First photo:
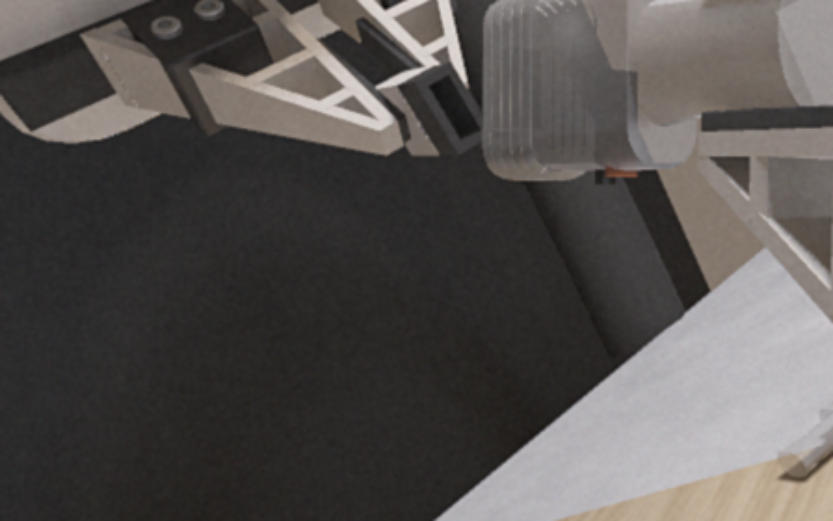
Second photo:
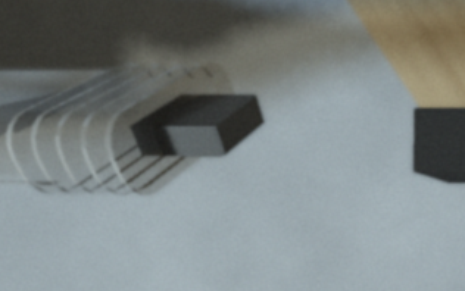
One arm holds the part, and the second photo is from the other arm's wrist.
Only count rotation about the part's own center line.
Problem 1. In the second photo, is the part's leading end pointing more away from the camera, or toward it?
toward
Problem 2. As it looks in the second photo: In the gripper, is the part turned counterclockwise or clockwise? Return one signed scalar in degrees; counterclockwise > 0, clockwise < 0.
0
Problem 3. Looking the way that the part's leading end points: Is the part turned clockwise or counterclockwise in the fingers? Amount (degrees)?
0 deg
